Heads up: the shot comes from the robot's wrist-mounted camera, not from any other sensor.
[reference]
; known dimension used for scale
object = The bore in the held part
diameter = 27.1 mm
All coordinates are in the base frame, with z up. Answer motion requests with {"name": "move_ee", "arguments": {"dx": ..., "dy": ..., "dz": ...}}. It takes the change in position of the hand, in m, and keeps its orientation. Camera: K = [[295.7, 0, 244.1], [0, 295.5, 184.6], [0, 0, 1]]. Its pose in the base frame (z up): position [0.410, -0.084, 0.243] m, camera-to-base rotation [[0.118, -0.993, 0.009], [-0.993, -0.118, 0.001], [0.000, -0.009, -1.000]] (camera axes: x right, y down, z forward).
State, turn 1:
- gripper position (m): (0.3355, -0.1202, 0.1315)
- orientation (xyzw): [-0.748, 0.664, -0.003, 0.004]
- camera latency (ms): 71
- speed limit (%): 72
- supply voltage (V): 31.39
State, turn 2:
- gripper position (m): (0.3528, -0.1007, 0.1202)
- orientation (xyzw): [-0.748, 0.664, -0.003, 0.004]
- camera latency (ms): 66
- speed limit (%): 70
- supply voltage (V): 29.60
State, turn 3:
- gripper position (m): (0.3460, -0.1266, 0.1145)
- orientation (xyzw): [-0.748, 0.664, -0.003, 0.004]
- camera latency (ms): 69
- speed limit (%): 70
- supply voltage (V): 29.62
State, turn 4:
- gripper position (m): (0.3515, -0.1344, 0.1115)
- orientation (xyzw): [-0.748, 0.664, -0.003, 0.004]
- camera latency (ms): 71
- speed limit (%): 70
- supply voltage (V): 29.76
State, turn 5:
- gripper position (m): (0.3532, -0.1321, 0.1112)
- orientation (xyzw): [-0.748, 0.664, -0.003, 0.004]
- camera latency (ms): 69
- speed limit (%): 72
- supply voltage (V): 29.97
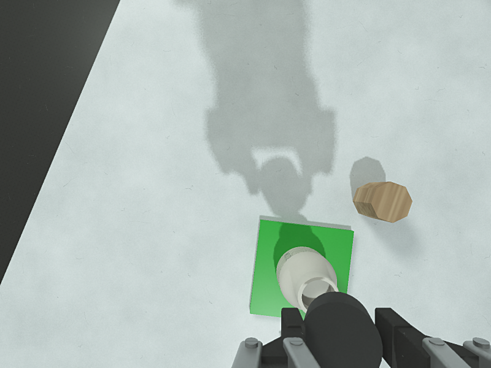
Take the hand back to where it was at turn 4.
{"name": "move_ee", "arguments": {"dx": -0.0017, "dy": -0.0023, "dz": 0.0003}}

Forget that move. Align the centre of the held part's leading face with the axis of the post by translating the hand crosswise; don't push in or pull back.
{"name": "move_ee", "arguments": {"dx": -0.0002, "dy": -0.0002, "dz": 0.0000}}

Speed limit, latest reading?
72%
